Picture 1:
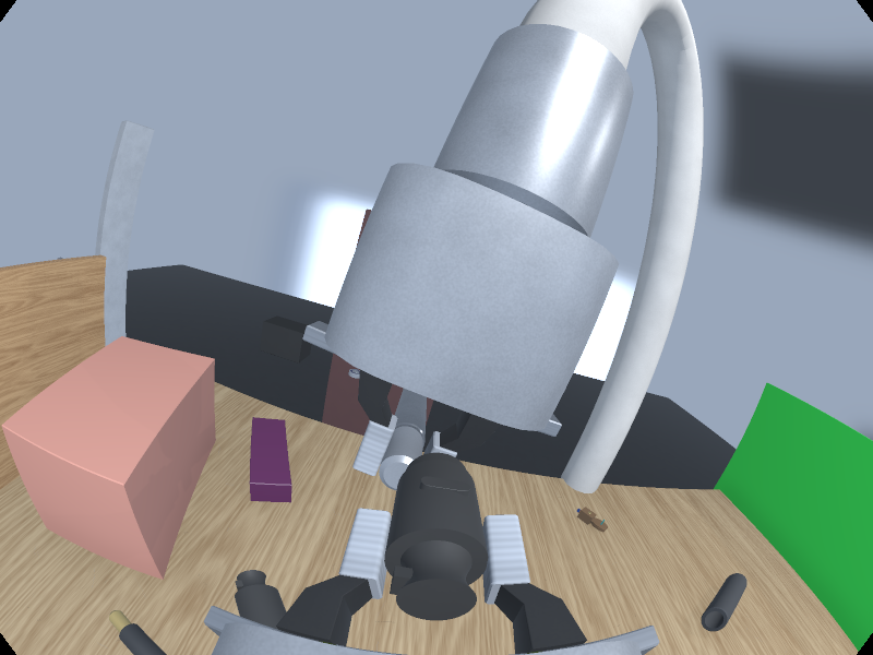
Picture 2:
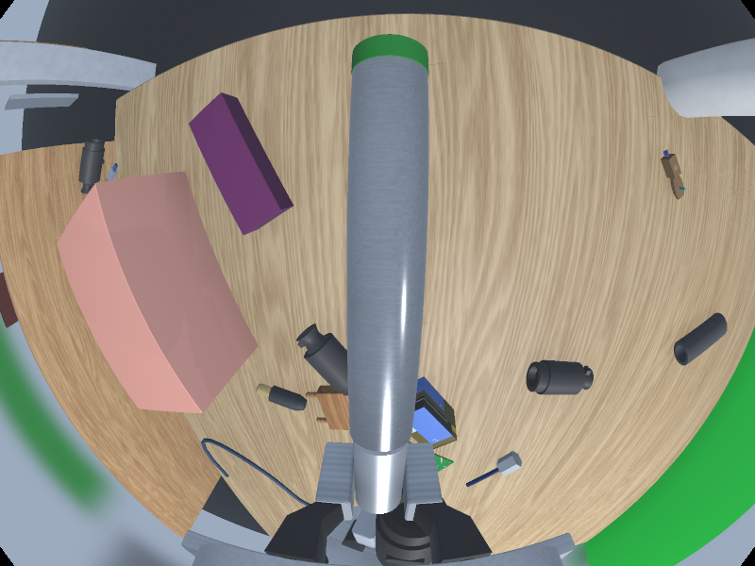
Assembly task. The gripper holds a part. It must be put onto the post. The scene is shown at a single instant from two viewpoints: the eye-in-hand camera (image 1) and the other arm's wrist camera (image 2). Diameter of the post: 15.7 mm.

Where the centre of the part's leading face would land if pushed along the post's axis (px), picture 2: x=414, y=508

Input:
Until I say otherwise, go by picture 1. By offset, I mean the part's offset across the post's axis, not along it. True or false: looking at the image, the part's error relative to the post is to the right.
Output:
True
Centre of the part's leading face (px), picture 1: x=436, y=479
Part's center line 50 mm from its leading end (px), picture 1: x=436, y=587
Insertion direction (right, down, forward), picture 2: [0.02, -0.98, -0.21]
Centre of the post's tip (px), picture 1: x=399, y=476
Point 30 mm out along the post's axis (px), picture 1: x=390, y=524
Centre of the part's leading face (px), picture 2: x=414, y=510
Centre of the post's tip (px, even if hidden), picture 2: x=378, y=499

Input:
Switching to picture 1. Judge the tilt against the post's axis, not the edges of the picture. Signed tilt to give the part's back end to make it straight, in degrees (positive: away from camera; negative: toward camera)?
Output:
-4°

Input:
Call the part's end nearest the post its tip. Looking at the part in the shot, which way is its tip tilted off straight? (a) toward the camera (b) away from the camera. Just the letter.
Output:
a
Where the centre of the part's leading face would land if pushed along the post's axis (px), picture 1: x=436, y=477
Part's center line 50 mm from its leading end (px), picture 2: x=404, y=554

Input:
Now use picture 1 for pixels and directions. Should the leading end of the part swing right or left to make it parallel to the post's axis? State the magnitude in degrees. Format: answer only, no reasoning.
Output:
0°
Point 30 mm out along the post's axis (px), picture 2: x=376, y=535

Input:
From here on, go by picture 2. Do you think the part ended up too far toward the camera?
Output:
Yes

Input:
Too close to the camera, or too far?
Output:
Too close.

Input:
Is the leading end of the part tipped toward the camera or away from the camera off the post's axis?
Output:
Toward

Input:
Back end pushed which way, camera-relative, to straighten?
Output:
Toward the camera.
